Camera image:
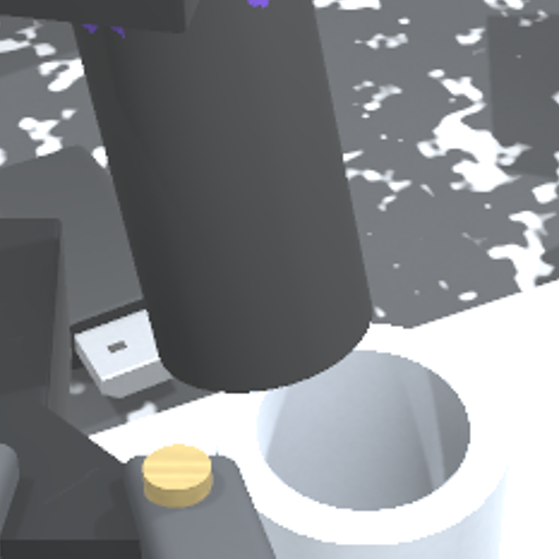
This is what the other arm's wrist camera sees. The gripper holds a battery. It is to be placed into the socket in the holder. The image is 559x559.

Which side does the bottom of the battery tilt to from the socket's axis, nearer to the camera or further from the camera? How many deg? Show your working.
If it were straight, the battery would be seen about 46° from end-on
It's seen about 58° from end-on
Its tail end leans 58 - 46 = 12° further from the camera, so its bottom points nearer to the camera
Answer: 12° nearer
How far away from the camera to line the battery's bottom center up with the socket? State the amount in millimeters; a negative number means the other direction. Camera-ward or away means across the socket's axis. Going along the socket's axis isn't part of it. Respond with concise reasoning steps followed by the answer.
Bottom at (265, 331), socket at (362, 426)
Gap along the axis ≈ 10.9 mm
Pushed straight in, it lands at (267, 421)
Its miss has a component of 4.7 px further from the camera
Scale that way ≈ 8.56 px/mm
Offset = 4.7 / 8.56 = 0.5 mm
Answer: -0.5
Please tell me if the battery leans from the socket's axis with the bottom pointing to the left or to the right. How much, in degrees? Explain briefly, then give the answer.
Bottom at (265, 331)
20 mm back along its center line: (217, 119)
If it were straight, that would be at (261, 141)
The difference has a component of 46.4 px to the left
At about 12.87 px/mm, that's 46.4 / 12.87 = 3.6 mm
Its tail end leans asin(3.6 / 20) = 10° that way, so its bottom points to the right
Answer: 10° right
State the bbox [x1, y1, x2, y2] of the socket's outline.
[255, 349, 469, 511]
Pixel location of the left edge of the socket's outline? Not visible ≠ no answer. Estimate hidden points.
(255, 425)
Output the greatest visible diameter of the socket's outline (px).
215
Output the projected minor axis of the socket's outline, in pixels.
160
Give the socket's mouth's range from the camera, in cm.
14.9 cm
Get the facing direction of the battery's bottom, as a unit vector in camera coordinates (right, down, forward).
[0.18, 0.89, 0.42]
